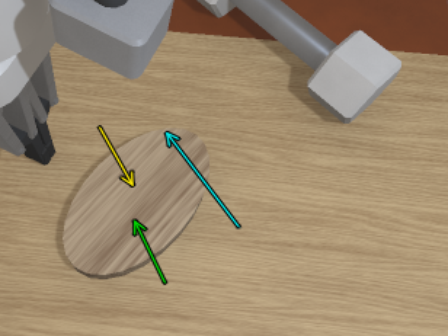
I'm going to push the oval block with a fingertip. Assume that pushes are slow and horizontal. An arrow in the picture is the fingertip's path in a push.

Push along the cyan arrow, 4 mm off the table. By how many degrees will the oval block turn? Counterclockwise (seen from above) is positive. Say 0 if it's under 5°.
35
